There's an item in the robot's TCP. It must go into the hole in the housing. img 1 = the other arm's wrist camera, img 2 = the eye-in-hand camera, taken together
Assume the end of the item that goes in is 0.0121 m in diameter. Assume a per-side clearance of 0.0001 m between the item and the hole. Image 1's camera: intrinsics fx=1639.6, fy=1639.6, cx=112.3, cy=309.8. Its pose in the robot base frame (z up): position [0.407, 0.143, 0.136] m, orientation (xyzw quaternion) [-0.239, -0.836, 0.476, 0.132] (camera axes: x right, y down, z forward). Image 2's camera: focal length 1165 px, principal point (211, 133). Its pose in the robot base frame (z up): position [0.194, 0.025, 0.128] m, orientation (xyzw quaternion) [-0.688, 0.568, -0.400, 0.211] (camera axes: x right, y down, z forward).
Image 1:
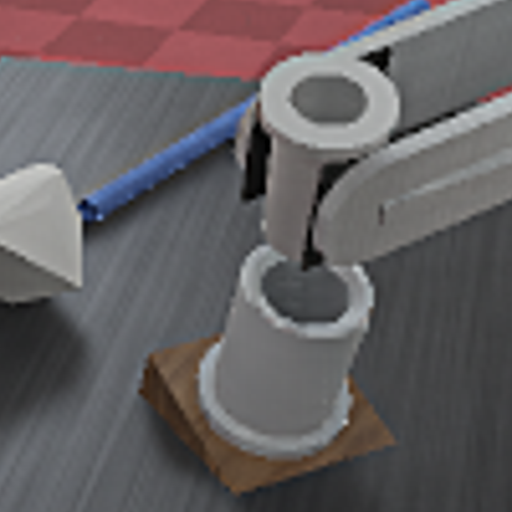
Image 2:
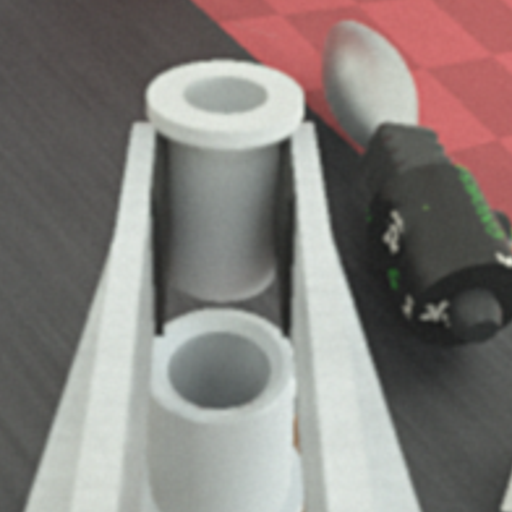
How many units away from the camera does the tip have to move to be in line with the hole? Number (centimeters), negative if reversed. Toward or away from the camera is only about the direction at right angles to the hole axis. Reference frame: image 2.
-0.30

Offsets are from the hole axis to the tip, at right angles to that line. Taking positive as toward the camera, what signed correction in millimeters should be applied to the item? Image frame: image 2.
+3.0 mm

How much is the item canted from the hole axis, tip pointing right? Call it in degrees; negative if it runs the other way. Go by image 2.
-1

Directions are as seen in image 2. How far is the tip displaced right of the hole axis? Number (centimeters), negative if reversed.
0.02

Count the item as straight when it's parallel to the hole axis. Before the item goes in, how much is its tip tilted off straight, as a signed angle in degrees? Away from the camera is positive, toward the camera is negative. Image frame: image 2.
-8°

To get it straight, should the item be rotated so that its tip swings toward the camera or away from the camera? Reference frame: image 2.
Away from the camera

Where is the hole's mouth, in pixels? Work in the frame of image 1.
(308, 284)

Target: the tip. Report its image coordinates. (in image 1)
(309, 227)

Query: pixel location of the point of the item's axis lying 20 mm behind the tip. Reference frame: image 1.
(326, 113)

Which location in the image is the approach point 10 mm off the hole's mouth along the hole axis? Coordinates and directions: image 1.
(325, 231)

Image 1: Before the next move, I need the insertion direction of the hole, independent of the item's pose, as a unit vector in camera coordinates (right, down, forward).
[-0.14, 0.67, 0.73]

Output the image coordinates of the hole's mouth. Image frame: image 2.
(219, 361)

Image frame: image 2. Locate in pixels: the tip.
(221, 269)

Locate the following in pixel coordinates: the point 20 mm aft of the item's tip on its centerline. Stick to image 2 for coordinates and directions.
(224, 113)

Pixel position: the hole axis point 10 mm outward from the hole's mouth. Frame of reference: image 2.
(219, 299)

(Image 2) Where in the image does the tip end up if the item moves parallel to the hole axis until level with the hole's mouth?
(221, 342)

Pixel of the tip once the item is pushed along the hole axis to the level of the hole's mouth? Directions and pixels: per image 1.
(289, 290)

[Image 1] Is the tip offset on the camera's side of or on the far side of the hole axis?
camera's side

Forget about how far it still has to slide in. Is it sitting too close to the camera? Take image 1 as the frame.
Yes

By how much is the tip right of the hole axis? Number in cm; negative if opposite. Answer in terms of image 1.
-0.21

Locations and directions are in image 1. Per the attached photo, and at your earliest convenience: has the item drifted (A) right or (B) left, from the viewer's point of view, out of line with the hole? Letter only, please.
B
